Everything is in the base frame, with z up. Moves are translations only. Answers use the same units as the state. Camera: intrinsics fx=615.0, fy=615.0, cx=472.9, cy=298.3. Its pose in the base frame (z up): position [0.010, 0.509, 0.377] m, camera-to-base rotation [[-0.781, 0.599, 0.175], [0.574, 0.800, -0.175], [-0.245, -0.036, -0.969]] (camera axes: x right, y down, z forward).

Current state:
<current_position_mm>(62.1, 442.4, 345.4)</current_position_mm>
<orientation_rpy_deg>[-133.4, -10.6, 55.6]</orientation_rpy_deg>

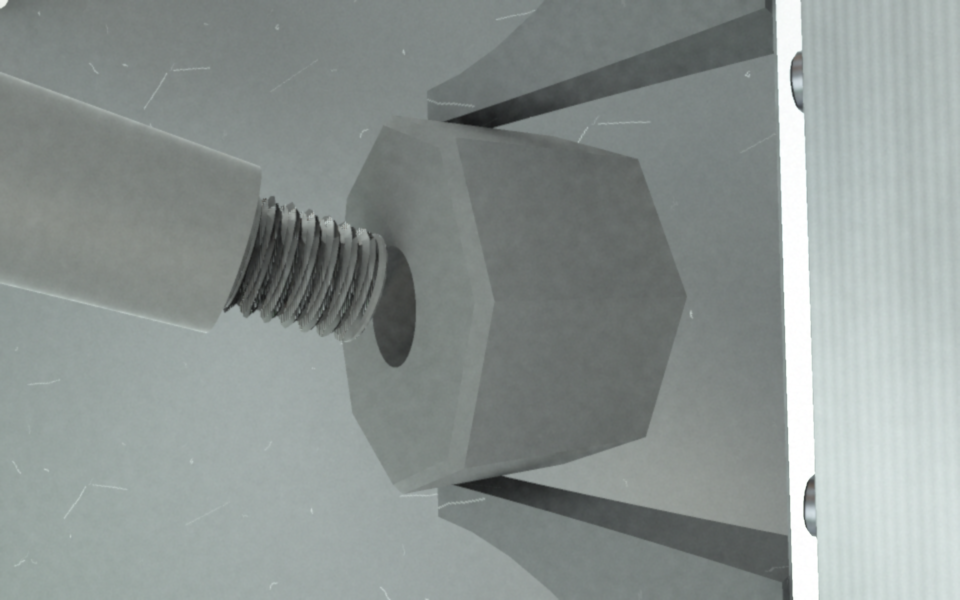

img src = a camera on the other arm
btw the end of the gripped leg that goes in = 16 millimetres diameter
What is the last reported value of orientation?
[-133.4, -10.6, 55.6]
